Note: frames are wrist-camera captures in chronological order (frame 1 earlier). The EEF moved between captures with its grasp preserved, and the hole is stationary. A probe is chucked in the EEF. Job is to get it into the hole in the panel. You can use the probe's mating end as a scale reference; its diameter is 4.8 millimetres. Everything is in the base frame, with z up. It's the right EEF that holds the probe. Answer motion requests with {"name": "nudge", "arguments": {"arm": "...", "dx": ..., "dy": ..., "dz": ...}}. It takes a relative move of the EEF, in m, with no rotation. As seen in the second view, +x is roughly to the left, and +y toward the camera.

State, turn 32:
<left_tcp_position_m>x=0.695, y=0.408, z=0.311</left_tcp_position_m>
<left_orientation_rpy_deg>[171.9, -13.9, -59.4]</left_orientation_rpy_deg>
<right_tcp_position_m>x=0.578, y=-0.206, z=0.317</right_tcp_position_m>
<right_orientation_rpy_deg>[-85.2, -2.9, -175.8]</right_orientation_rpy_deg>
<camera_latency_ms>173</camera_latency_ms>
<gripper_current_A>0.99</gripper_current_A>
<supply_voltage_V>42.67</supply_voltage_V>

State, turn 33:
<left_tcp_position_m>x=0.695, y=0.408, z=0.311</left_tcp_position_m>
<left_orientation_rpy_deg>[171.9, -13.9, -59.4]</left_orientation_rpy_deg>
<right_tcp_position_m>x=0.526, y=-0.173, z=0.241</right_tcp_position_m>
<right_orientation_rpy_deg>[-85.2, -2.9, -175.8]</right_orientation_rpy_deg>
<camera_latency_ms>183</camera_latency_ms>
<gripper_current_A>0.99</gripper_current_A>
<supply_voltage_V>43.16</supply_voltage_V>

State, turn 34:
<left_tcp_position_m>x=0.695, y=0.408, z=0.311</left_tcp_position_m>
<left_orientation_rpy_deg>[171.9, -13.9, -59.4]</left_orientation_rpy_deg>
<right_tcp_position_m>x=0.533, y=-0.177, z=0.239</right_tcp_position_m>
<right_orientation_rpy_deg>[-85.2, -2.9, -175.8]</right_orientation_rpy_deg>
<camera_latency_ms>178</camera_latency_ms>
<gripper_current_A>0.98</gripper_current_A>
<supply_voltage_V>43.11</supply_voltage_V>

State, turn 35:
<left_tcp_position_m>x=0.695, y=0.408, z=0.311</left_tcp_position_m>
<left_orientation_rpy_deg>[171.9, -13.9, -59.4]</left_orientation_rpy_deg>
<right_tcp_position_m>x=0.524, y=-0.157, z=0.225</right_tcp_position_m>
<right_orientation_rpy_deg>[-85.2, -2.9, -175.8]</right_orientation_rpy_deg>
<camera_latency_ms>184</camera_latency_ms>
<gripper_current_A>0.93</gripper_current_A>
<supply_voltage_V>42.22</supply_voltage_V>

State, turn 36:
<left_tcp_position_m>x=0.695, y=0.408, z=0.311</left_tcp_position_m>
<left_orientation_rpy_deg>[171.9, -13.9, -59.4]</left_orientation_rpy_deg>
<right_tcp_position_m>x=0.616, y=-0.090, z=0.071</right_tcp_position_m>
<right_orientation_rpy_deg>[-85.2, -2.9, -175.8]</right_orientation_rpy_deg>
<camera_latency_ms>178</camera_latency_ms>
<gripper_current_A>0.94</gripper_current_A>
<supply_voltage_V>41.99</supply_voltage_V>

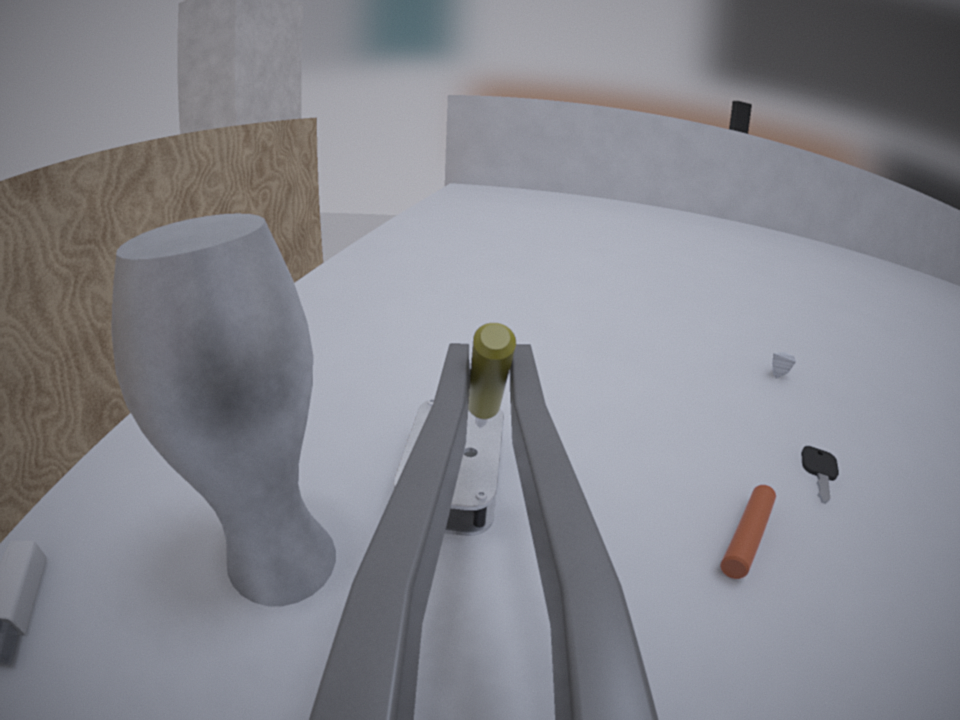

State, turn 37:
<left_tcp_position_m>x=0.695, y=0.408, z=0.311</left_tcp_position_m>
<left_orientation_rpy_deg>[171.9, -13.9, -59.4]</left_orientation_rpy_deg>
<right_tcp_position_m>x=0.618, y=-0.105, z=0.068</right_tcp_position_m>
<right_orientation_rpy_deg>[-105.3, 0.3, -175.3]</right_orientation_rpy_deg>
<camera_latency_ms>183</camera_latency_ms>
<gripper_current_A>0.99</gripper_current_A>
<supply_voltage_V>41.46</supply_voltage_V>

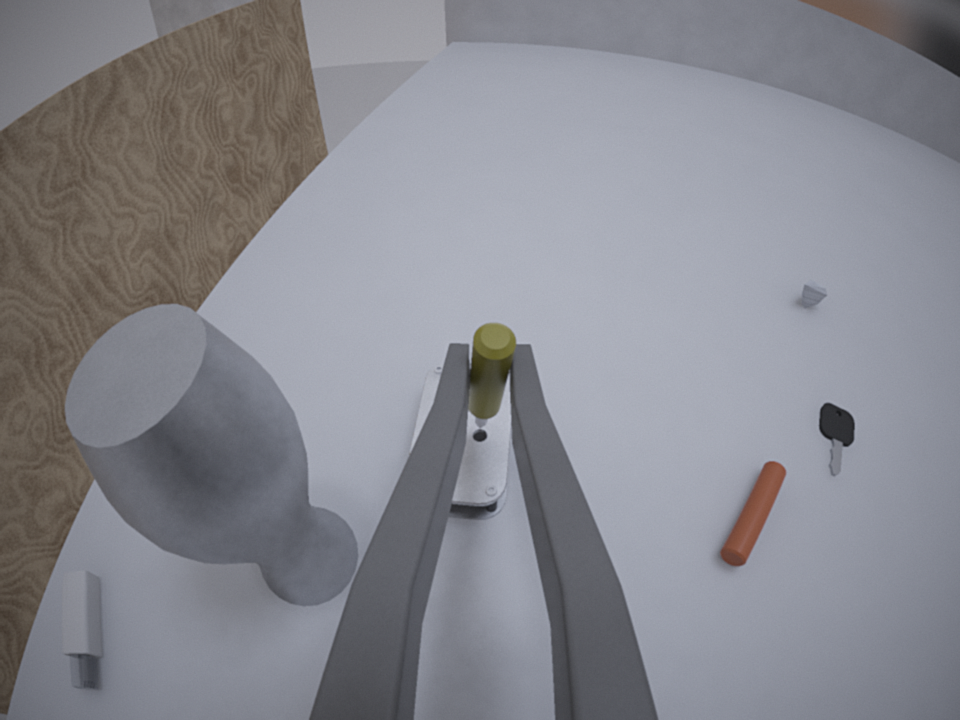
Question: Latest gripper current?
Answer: 0.99 A
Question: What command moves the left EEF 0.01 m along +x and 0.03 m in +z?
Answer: {"name": "nudge", "arguments": {"arm": "left", "dx": 0.010, "dy": 0.000, "dz": 0.030}}
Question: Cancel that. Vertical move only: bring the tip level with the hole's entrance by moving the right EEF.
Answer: {"name": "nudge", "arguments": {"arm": "right", "dx": 0.000, "dy": 0.000, "dz": -0.003}}
